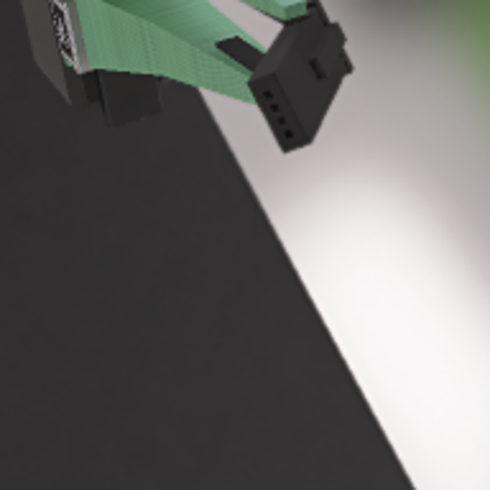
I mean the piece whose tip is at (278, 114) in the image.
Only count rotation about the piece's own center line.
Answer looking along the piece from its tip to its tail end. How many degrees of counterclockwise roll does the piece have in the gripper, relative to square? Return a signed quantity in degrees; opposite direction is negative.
16

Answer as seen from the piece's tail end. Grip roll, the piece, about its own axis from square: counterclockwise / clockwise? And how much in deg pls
16° clockwise
